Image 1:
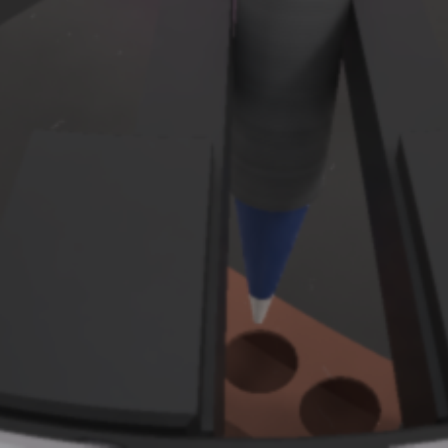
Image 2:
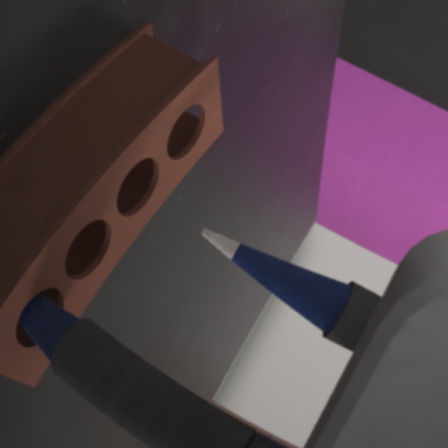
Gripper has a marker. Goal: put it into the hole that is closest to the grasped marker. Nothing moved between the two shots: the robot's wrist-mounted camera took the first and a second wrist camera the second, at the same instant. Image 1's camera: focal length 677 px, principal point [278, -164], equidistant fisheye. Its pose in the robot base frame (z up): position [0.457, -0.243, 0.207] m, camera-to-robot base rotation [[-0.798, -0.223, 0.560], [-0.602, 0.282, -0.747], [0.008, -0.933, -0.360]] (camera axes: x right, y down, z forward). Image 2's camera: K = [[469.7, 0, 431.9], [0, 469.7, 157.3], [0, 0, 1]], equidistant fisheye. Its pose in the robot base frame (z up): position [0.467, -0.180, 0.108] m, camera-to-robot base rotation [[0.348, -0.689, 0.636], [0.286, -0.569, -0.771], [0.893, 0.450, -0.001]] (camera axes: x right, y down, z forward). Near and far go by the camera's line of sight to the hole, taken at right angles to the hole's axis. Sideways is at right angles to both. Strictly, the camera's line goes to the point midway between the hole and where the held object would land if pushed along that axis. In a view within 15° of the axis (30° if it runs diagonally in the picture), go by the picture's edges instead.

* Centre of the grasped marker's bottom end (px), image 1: [258, 320]
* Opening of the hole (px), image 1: [259, 360]
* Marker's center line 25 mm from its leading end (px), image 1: [266, 249]
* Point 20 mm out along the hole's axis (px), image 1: [258, 328]
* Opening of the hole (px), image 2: [138, 187]
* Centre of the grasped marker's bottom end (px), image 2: [203, 231]
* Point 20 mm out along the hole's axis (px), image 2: [188, 220]
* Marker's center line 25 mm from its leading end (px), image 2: [277, 276]
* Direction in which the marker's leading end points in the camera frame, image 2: [-0.83, -0.52, -0.19]
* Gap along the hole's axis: 26 mm
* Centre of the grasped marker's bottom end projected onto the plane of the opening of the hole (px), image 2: [136, 187]
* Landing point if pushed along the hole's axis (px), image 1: [259, 363]
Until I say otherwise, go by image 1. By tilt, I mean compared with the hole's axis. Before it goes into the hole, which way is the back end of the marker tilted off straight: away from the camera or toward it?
The back end is tilted 11° away from the camera.
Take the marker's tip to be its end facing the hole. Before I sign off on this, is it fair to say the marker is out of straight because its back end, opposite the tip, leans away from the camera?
Yes
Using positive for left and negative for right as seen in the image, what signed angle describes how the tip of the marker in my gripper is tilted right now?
5°
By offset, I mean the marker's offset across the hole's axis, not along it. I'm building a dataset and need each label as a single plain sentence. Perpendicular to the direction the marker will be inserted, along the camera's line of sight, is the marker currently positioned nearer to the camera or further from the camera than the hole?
It is positioned nearer to the camera.
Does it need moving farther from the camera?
Yes.
